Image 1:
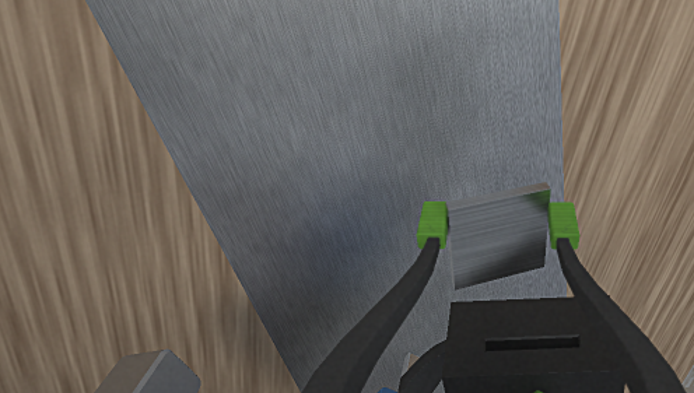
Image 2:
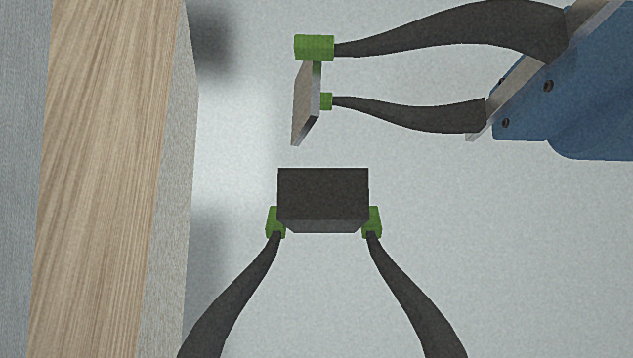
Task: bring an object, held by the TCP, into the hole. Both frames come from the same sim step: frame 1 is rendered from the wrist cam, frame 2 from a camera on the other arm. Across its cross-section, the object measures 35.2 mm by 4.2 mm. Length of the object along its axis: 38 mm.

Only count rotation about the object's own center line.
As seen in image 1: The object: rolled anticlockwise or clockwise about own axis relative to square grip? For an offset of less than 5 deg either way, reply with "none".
Anticlockwise
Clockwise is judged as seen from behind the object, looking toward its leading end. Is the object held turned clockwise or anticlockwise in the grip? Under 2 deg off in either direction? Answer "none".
Anticlockwise
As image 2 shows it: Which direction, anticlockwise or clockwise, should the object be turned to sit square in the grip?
Anticlockwise
